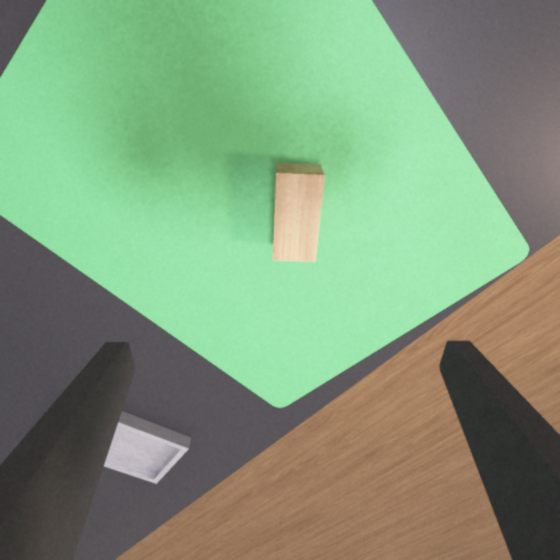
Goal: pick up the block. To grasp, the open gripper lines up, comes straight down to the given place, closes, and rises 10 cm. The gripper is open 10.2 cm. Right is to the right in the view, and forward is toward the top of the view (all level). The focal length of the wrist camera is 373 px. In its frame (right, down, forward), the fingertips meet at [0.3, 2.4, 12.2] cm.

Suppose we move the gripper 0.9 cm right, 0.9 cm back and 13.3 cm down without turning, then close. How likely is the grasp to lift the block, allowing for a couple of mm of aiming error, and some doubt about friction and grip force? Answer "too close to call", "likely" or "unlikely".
too close to call

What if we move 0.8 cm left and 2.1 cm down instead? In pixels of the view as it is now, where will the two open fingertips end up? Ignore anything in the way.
[127, 315] and [399, 314]

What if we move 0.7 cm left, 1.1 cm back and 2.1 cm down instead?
[137, 338] and [397, 337]

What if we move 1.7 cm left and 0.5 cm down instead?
[87, 344] and [387, 343]
